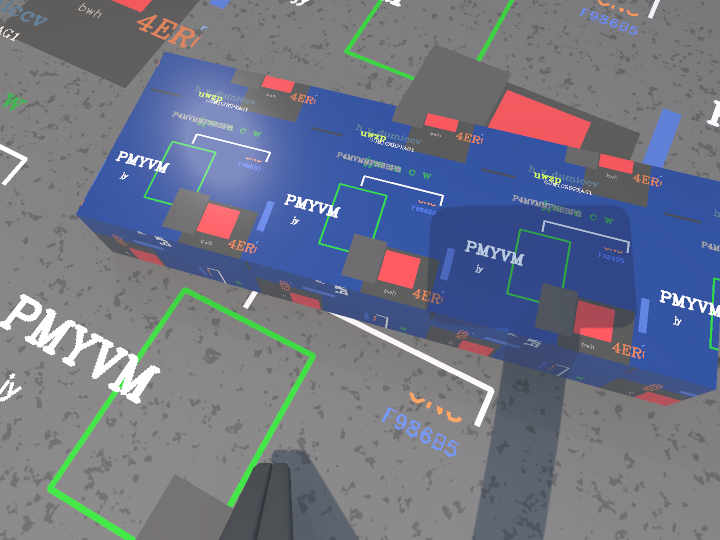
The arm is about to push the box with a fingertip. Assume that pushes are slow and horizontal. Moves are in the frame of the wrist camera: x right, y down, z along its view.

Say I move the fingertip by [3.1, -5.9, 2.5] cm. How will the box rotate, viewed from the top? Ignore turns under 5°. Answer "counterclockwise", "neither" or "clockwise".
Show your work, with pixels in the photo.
The push goes from [273, 469] to [393, 238].
In the photo, it goes mostly up.
The center of mass is at [401, 219].
The push's line passes through the center of mass.
Pushing up, through the center of mass, slides it with almost no turn.
Answer: neither
